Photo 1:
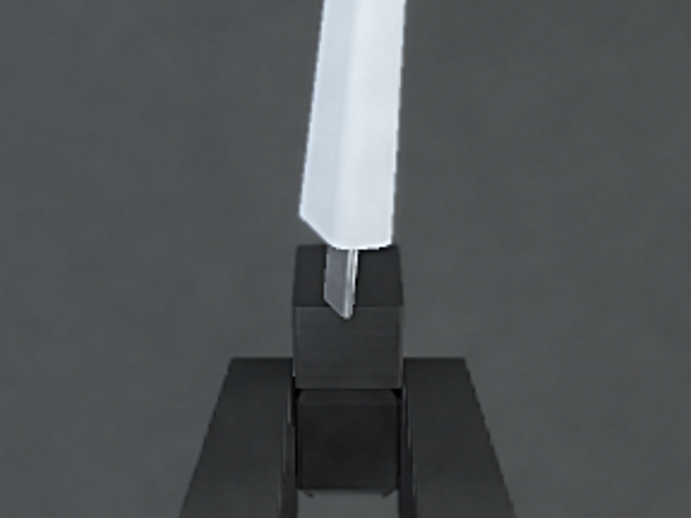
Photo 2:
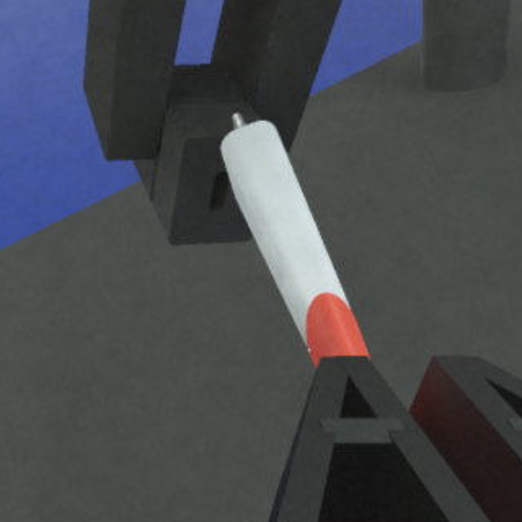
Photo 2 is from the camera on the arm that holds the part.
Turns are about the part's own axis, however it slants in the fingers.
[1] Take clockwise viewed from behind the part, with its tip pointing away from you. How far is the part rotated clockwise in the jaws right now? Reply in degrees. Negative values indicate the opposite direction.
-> -25
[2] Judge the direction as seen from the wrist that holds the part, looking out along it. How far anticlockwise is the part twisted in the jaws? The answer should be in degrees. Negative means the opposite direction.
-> 25
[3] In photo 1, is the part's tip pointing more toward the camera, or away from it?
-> away
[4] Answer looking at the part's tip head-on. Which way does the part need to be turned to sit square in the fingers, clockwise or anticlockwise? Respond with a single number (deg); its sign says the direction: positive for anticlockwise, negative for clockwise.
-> 25
